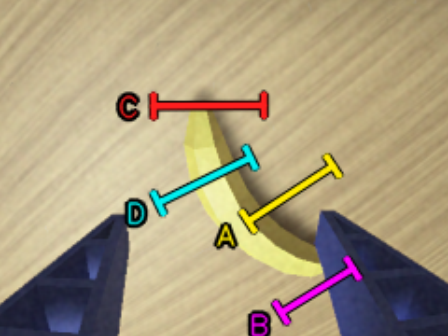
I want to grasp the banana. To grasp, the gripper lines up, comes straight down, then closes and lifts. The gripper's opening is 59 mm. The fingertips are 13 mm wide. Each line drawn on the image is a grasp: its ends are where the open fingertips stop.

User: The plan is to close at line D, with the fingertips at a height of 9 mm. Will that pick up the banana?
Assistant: Yes
